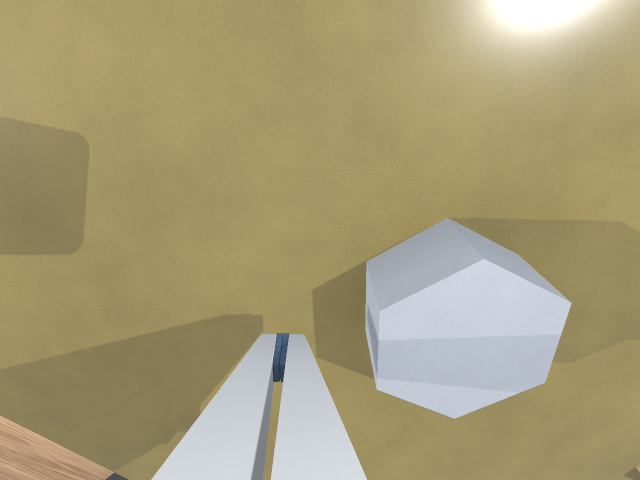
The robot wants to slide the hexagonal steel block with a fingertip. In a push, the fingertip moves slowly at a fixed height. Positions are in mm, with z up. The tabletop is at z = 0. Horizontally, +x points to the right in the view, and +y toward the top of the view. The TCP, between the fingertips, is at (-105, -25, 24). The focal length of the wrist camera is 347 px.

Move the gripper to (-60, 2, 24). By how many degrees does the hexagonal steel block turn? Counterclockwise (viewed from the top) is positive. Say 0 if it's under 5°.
-30

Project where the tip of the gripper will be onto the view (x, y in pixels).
(422, 274)

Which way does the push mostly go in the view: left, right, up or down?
right

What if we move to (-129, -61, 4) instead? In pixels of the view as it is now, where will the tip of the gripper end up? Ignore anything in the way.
(237, 372)

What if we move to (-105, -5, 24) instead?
(280, 293)

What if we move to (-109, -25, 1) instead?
(279, 301)

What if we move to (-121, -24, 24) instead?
(237, 339)

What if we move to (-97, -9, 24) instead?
(304, 303)
